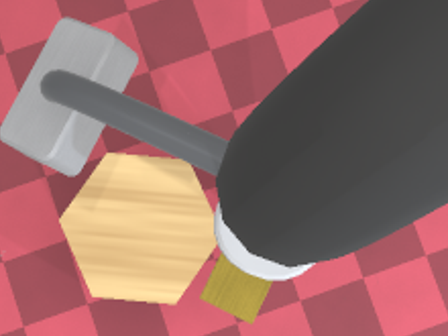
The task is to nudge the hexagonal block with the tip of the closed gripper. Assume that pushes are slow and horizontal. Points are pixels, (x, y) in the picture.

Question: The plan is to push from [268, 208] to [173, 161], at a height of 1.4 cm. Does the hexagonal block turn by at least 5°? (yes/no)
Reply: yes
